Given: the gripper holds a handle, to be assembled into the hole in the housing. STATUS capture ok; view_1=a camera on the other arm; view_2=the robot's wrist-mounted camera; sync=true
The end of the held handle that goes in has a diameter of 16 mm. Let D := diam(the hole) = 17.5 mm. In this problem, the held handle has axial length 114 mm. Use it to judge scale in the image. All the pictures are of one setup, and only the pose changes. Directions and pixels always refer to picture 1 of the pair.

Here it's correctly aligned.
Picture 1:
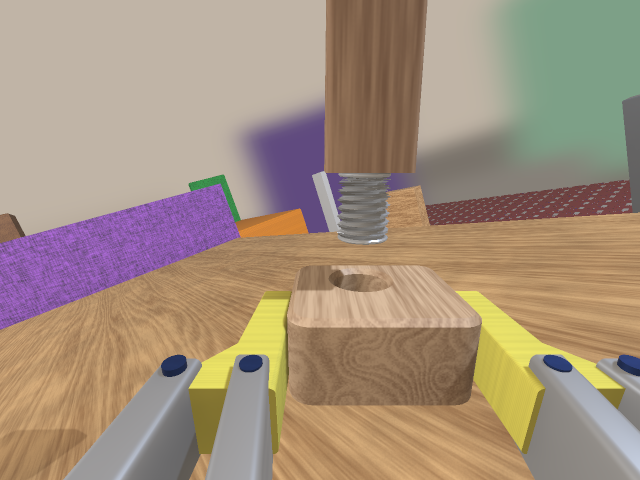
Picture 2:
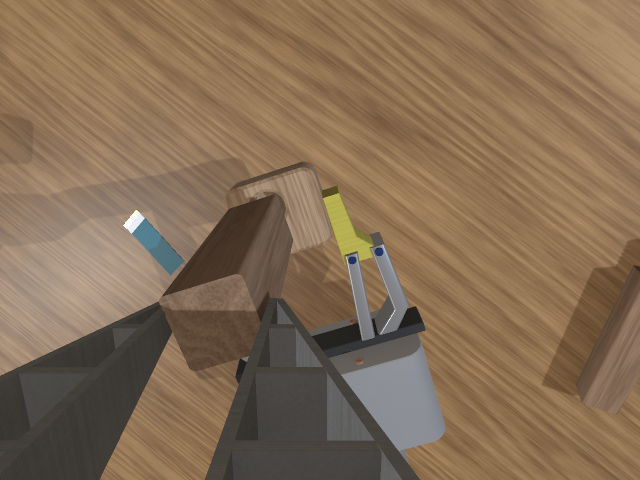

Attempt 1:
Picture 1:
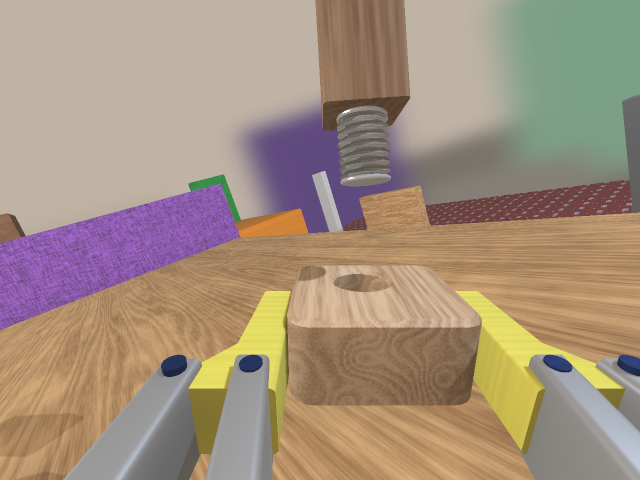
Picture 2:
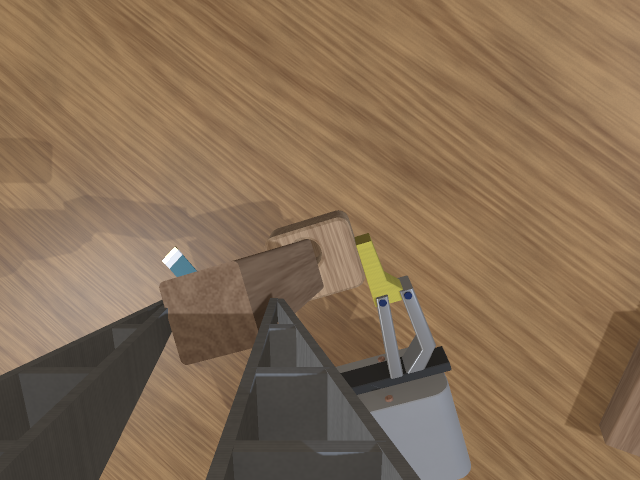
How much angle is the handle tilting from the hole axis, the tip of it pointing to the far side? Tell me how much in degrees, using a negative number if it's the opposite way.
-12

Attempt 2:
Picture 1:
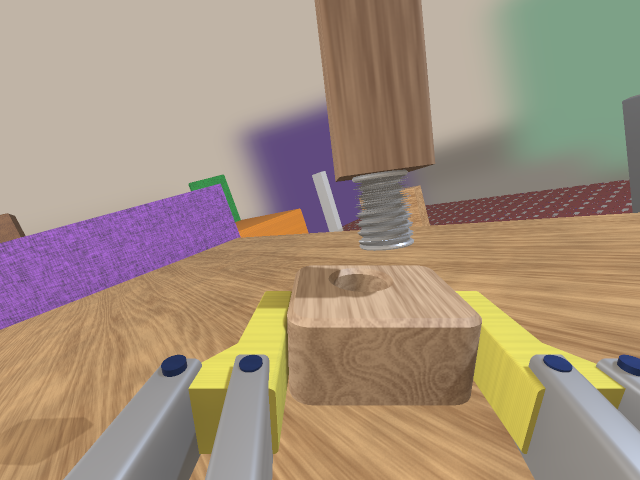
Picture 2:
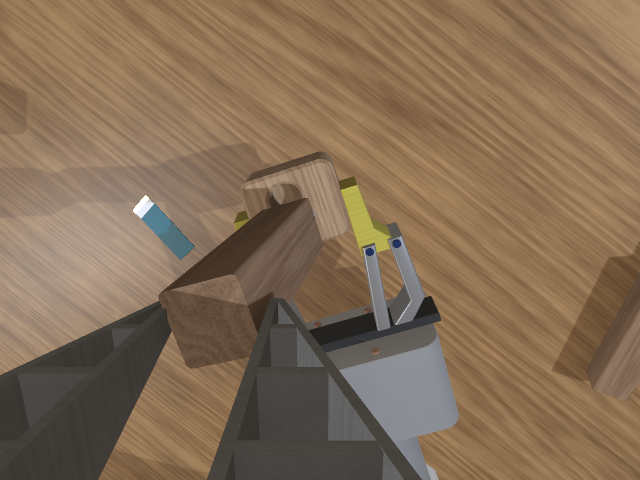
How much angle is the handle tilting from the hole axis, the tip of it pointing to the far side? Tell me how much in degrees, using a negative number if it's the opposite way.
-5

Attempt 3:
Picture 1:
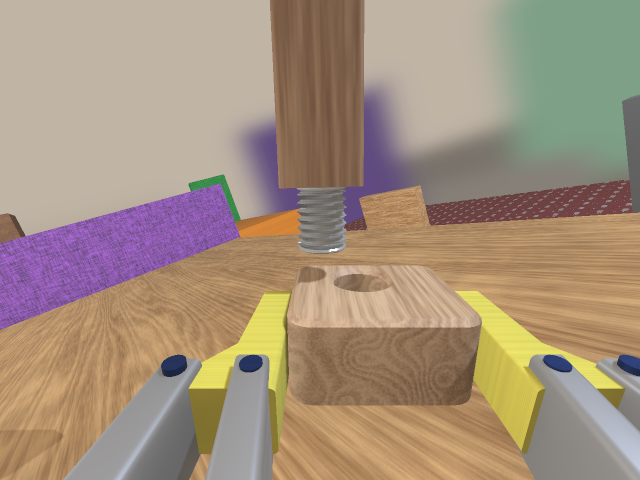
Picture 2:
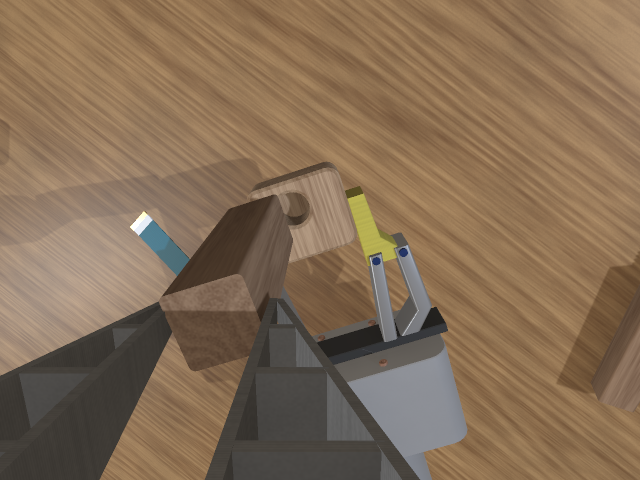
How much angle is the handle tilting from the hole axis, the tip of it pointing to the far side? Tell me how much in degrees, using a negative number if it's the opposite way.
0

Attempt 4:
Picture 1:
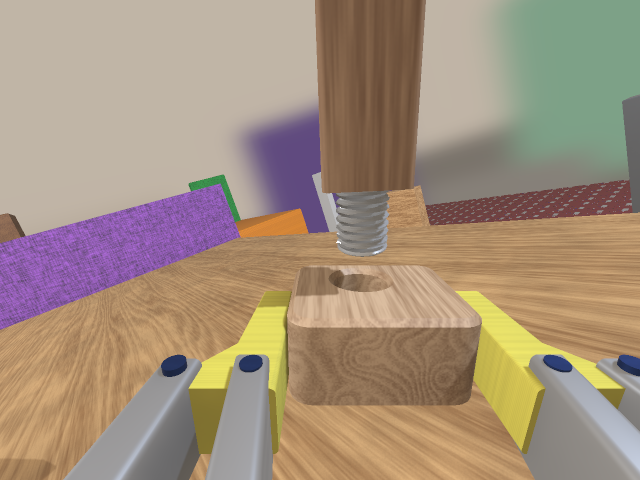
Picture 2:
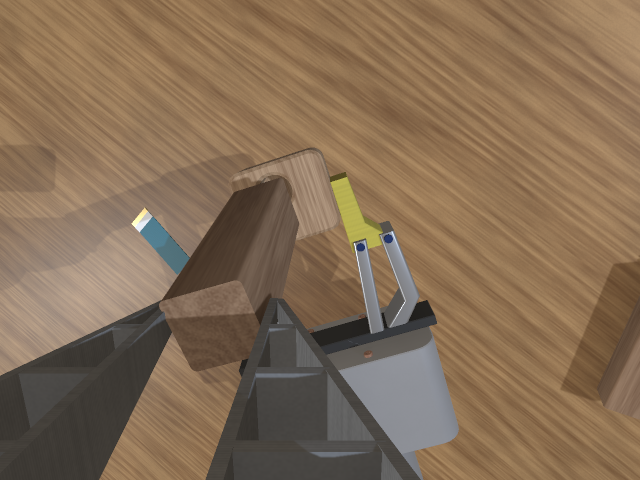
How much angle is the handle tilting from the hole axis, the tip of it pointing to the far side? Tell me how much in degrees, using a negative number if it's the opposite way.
8

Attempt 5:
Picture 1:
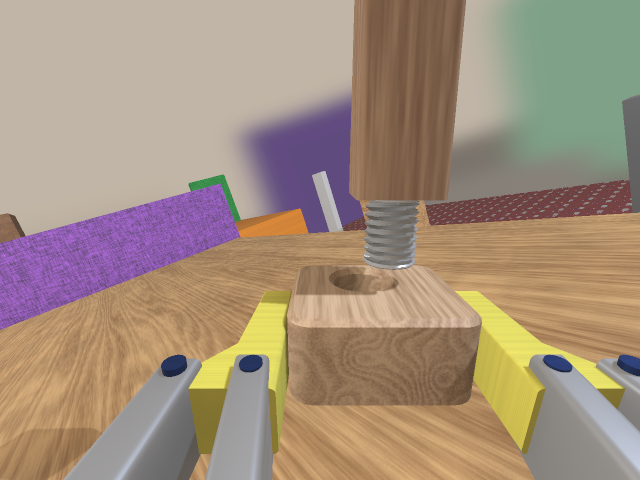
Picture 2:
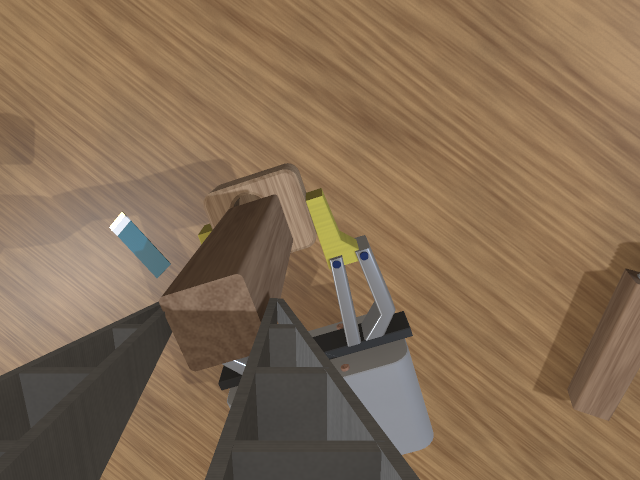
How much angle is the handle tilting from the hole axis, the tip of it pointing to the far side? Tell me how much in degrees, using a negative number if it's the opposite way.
0
